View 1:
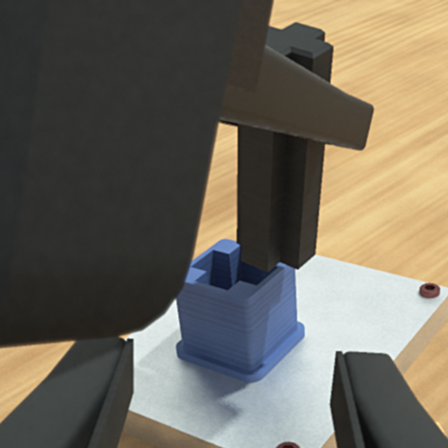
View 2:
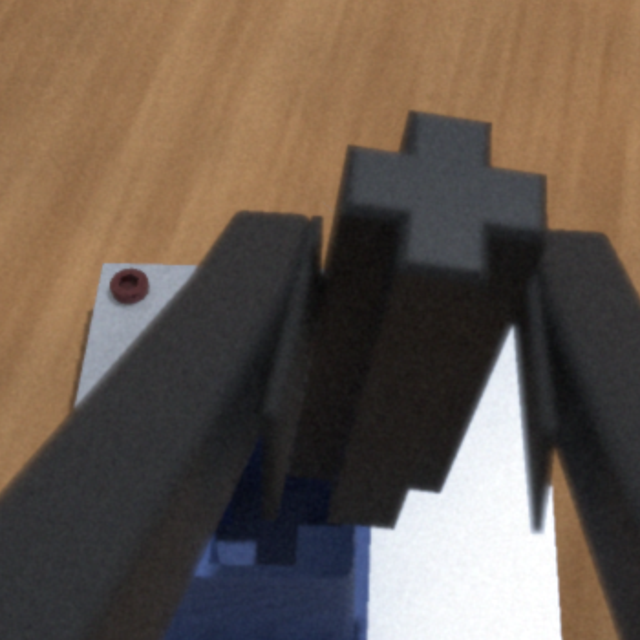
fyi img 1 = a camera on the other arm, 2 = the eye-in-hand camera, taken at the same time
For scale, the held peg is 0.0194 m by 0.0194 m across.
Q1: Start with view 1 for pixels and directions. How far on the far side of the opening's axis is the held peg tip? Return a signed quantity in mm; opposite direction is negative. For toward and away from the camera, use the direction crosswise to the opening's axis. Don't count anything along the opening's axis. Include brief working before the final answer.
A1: View 1: tip at [275, 251], opening at [234, 266]
View 2: tip at [365, 458], opening at [259, 486]
Let g be the gap along the axis, d the offset away from view 1's camera, and s the offset to the right in view 1
s ≈ 11.4 mm
In view 1 it looks 3.0 mm out along the axis: 0.87 g + 0.49 d - 0.01 s = 3.0
In view 2 it looks 1.6 mm out along the axis: 0.48 g + 0.8 d + 0.37 s = 1.6
Solving: g = 8.2 mm, d = -8.2 mm
Answer: -8.2
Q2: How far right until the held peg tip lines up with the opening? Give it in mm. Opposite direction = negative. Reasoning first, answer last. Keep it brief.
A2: Tip at [275, 251], opening at [234, 266]
Gap along the axis ≈ 8.2 mm
Pushed straight in, it lands at [277, 278]
Its miss has a component of 42.0 px right
Scale that way ≈ 3.68 px/mm
Offset = 42.0 / 3.68 = 11.4 mm
Answer: -11.4
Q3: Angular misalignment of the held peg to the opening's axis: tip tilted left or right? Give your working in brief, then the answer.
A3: Tip at [275, 251]
50 mm back along its center line: [284, 65]
If it were straight, that would be at [264, 56]
The difference has a component of 18.6 px right
At about 4.47 px/mm, that's 18.6 / 4.47 = 4.2 mm
Its rear end leans asin(4.2 / 50) = 5° that way, so its tip points left
Answer: Left
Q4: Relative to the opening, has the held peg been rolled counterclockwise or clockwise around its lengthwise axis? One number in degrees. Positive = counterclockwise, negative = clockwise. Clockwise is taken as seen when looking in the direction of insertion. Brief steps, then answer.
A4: Across its tip, its midline runs from [248, 240] to [304, 263]
Matched to the opening, that would run from [247, 240] to [304, 263]
So it's rolled about 2° clockwise
Answer: -2
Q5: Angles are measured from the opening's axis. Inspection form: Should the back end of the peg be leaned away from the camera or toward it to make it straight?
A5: The back end should be leaned 7° away from the camera.
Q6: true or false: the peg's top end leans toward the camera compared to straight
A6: true
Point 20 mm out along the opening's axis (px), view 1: [228, 200]
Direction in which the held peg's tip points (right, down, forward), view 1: [-0.02, 0.74, 0.68]
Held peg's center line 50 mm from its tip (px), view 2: [436, 226]
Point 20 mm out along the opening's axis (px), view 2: [249, 406]
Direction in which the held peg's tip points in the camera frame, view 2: [-0.18, 0.57, 0.80]
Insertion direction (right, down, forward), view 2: [-0.05, 0.62, 0.78]
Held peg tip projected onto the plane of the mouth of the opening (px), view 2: [365, 488]
